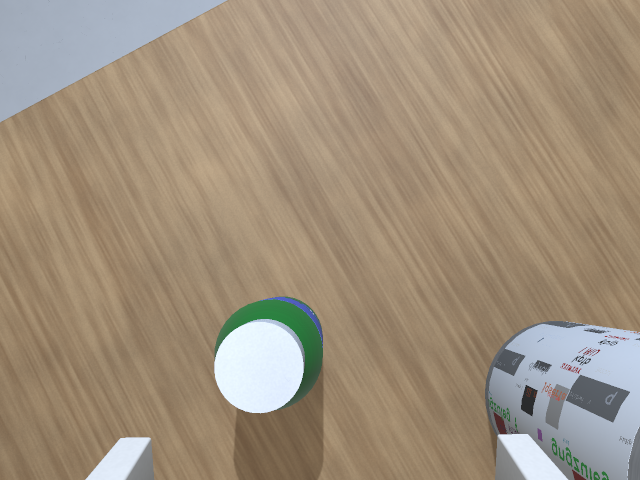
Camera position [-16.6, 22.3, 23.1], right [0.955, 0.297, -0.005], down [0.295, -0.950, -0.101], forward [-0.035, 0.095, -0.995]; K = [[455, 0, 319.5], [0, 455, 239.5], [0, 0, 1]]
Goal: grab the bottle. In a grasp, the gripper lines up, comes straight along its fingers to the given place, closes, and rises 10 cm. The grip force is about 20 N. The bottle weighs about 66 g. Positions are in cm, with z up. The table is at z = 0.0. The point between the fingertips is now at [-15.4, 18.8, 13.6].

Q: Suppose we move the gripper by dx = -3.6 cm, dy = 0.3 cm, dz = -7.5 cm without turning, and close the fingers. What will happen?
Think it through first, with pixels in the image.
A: Open fingertips: [139, 351] and [325, 349]
Their height above the table: 6.1 cm
Way in: clear.
The fingers overlap it by 2.7 cm from their tips.
Width at the pads: 3.9 cm
Once gripped, the pads press on it about 30° from head-on.
Weight: about 66 g
Center of mass: [274, 347]
The pads can hold that.
Answer: It's held firmly, and lifts cleanly.
